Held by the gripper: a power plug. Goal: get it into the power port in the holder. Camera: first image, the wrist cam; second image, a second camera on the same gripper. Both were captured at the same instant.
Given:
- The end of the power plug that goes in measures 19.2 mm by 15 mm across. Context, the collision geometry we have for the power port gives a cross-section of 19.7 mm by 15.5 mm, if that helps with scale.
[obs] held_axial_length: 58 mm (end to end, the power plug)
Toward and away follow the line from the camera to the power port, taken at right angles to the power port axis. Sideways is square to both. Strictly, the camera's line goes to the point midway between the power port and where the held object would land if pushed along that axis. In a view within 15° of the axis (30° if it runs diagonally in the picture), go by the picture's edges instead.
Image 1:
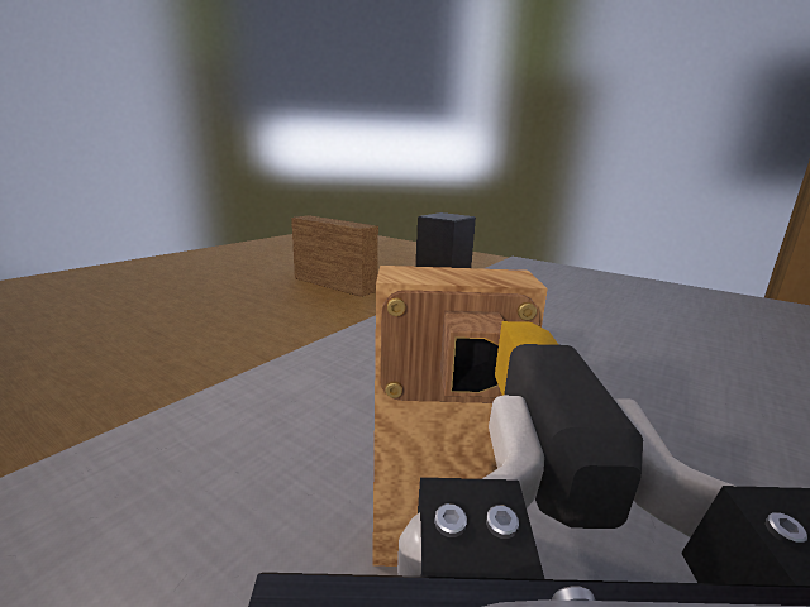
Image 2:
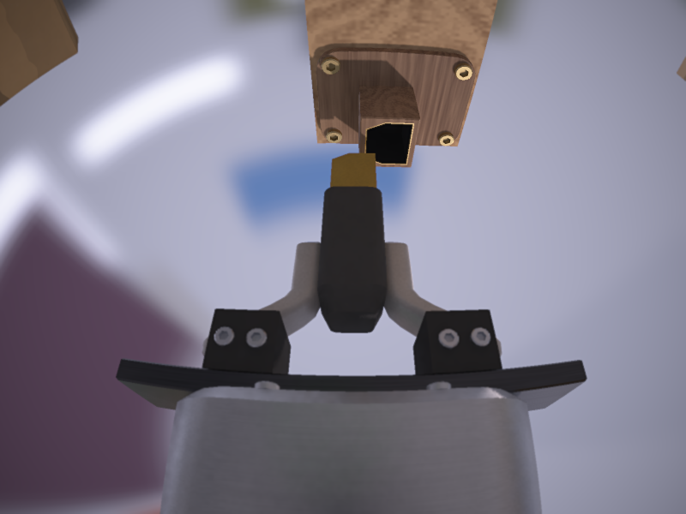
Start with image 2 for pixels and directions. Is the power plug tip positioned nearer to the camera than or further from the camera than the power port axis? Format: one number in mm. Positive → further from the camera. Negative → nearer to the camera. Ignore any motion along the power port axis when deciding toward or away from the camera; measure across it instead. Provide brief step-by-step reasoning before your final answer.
Image 2: tip at (353, 172), power port at (387, 144)
Image 1: tip at (521, 349), power port at (477, 365)
Let g be the gap along the axis, d the offset away from image 2's camera, and s the offset to the right in image 2
s ≈ -13.1 mm
In image 2 it looks 8.9 mm out along the axis: 0.68 g + 0.73 d + 0.05 s = 8.9
In image 1 it looks -0.8 mm out along the axis: 0.49 g - 0.83 d - 0.26 s = -0.8
Solving: g = 5.3 mm, d = 8.2 mm
So: 8.2

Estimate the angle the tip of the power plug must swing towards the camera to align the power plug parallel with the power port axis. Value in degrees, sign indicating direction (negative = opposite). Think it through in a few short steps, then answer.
If it were straight, the power plug would be seen about 47° from end-on
It's seen about 44° from end-on
Its tail end leans 47 - 44 = 3° nearer to the camera, so its tip points further from the camera
So: 3
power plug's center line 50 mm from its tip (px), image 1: (584, 467)
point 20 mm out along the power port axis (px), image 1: (488, 398)
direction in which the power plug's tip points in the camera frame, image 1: [-0.01, -0.39, 0.92]
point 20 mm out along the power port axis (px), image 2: (392, 186)
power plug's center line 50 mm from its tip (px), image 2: (352, 297)
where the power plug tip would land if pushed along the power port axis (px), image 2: (353, 161)
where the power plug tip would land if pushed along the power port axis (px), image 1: (517, 342)
